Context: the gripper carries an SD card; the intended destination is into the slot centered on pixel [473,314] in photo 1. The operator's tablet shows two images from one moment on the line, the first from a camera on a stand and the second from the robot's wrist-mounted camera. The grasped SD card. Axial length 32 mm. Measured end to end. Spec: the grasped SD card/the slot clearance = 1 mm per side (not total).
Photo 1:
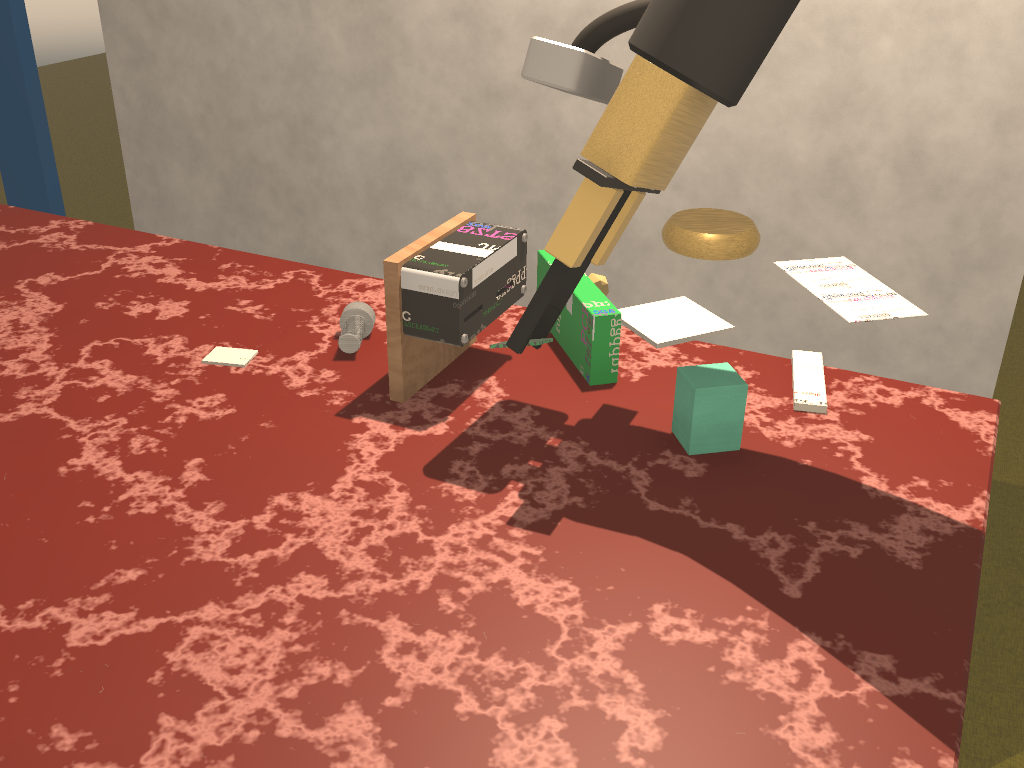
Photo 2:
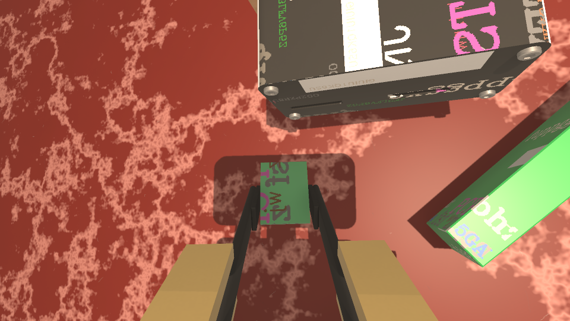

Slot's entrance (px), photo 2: (315, 105)
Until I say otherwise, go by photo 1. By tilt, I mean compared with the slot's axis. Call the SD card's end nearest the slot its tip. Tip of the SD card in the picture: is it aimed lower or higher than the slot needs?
lower
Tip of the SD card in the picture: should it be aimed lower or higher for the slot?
higher
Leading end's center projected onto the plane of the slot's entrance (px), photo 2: (282, 114)
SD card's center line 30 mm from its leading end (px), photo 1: (542, 341)
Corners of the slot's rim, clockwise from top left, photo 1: (463, 318), (482, 303), (482, 309), (463, 324)
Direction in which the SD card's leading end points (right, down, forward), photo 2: [-0.03, -0.92, 0.40]
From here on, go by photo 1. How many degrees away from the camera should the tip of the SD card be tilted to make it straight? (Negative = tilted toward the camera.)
-2°
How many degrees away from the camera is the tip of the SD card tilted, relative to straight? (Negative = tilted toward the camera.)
2°
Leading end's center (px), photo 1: (497, 344)
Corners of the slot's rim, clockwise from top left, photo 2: (289, 107), (341, 100), (342, 103), (291, 109)
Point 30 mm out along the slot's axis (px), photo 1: (516, 322)
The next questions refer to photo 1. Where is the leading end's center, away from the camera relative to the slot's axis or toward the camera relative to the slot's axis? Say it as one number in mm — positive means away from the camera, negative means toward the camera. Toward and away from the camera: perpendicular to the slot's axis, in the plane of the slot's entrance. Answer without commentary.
-14
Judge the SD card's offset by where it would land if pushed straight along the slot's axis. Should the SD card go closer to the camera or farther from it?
Farther
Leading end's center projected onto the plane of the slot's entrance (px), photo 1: (459, 336)
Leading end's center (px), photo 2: (283, 162)
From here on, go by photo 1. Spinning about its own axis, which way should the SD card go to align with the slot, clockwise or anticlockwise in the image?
It should go anticlockwise.
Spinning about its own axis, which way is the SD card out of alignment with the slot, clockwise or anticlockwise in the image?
It's out clockwise.
